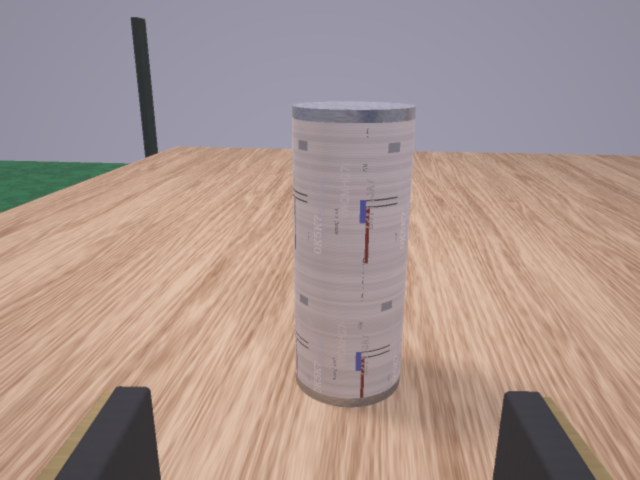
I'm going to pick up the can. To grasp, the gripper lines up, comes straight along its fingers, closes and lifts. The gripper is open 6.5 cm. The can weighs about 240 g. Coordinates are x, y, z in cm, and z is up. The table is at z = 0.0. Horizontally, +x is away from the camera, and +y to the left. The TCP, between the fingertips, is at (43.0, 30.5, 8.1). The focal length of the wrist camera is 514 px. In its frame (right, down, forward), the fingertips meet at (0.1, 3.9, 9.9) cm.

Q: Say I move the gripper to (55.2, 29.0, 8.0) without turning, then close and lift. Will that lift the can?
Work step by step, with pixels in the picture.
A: Open fingertips: (279, 240) and (435, 241)
Their height above the table: 8.0 cm
Way in: clear.
The fingers overlap it by 0.2 cm from their tips.
They only catch its edge, so the first finger pushes it aside.
Answer: No.

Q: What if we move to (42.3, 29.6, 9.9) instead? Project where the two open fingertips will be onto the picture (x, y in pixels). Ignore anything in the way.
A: (188, 379) and (574, 384)

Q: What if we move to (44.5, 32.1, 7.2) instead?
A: (109, 426) and (396, 430)
